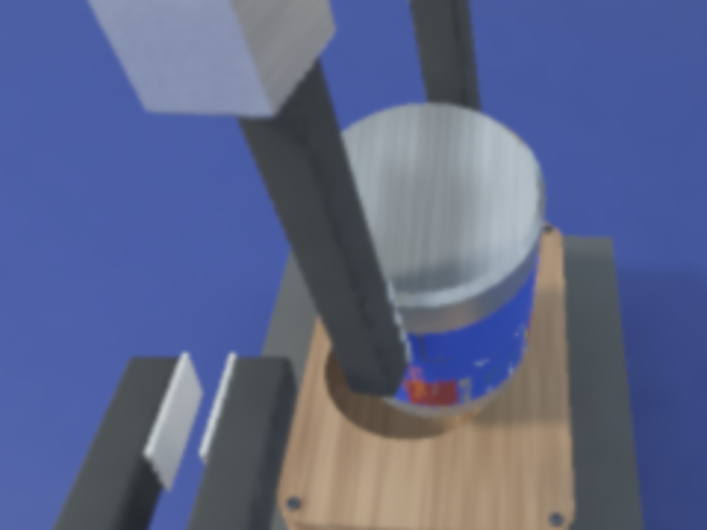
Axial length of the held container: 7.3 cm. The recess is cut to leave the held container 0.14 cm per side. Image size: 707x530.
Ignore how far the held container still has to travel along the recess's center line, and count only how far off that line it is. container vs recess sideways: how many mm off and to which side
10 mm, right
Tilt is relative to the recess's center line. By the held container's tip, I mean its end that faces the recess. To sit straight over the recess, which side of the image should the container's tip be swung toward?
Left
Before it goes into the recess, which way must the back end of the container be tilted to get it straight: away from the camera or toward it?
The back end must be tilted 13° away from the camera.
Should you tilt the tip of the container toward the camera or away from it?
toward
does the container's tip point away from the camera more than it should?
yes
